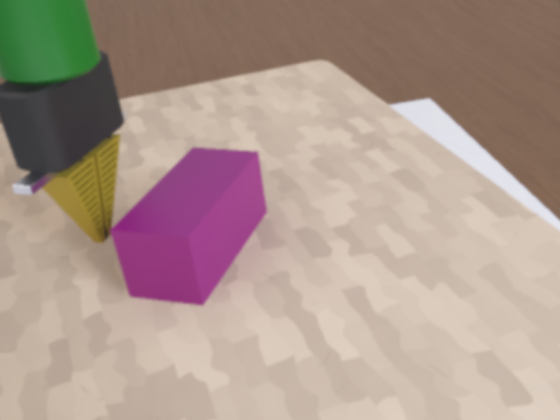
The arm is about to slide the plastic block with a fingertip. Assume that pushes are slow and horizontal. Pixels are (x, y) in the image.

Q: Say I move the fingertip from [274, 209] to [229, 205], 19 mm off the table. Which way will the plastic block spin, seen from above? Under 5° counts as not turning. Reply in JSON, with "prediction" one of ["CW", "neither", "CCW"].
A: {"prediction": "CCW"}

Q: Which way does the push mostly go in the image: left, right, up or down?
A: left
